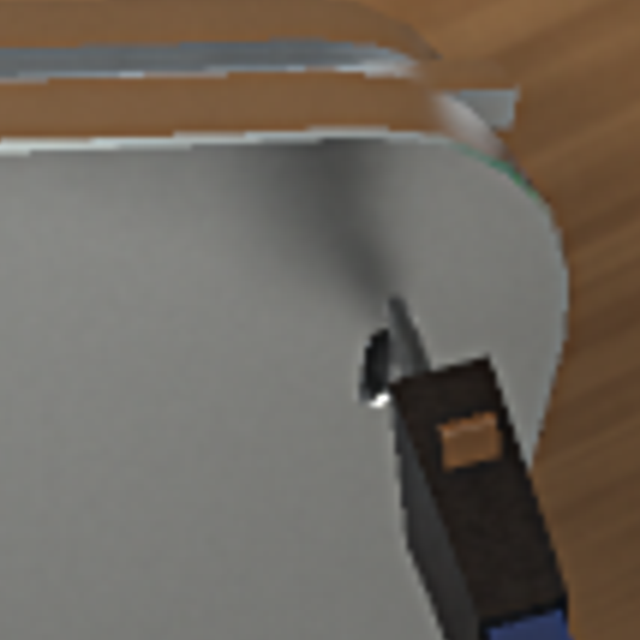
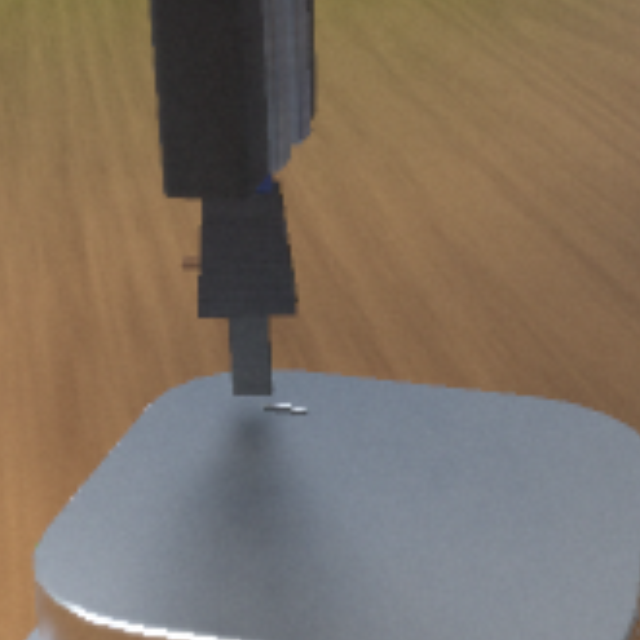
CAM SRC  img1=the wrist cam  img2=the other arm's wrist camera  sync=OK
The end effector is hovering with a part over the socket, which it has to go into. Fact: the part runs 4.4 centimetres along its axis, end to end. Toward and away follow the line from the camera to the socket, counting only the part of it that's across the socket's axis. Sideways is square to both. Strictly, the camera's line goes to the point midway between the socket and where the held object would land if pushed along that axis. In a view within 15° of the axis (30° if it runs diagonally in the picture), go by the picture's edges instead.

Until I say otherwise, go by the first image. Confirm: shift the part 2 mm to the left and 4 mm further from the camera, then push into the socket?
No. Tilt the part's back end 2.4 degrees to the right and 3.5 degrees further from the camera, pivoting on its tip. Twist it 13.3 degrees clockwise, as seen from its back end. Then make that move, and slide it straight in.

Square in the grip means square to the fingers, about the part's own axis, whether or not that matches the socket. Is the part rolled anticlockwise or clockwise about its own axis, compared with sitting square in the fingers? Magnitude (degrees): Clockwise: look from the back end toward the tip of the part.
13.3 degrees anticlockwise
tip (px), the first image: [398, 327]
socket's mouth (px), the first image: [378, 367]
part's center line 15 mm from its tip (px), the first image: [459, 488]
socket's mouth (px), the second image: [285, 409]
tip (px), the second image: [252, 393]
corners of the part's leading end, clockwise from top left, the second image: [232, 392], [272, 391], [272, 395], [232, 396]
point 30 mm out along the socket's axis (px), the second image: [288, 184]
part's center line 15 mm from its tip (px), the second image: [246, 287]
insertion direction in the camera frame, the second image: [0.01, 0.90, 0.43]
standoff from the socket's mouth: 2 mm
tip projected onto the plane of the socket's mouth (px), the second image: [252, 404]
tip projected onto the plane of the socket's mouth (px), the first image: [391, 312]

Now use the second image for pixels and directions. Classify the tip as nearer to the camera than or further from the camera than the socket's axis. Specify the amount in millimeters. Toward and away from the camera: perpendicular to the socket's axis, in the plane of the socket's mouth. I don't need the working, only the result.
1 mm further
